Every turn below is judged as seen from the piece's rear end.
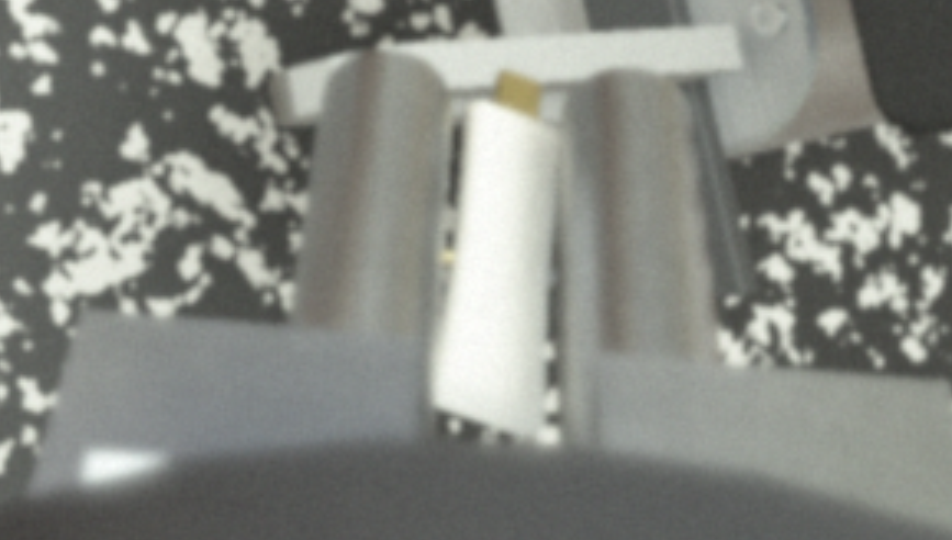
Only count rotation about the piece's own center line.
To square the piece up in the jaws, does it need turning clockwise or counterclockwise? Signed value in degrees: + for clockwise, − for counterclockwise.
-17
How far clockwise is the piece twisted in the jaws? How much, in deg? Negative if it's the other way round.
+17
